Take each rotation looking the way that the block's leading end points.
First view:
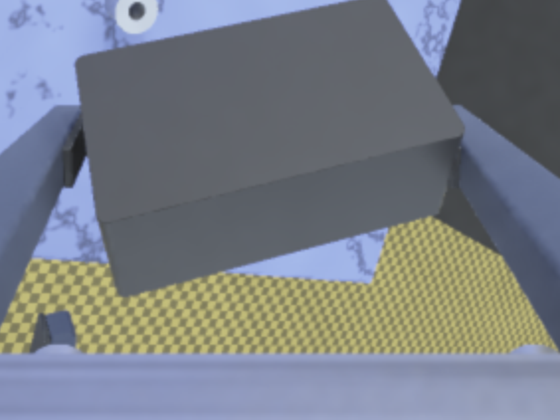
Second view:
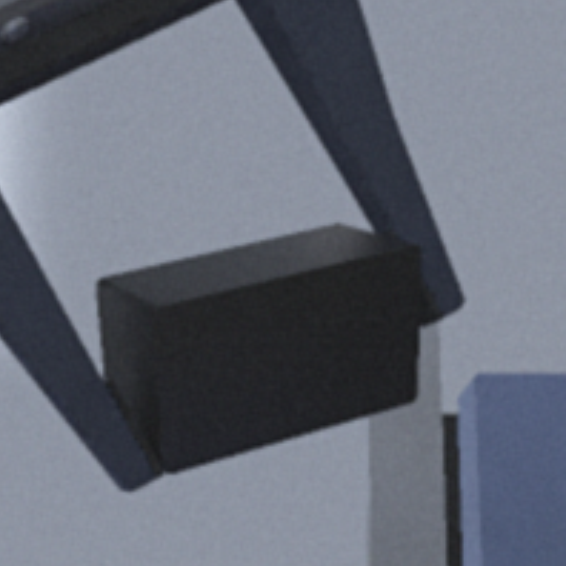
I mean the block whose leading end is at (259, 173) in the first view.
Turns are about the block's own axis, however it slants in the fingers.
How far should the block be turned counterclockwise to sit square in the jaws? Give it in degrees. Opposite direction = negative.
-15
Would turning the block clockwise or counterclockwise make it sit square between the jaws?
clockwise
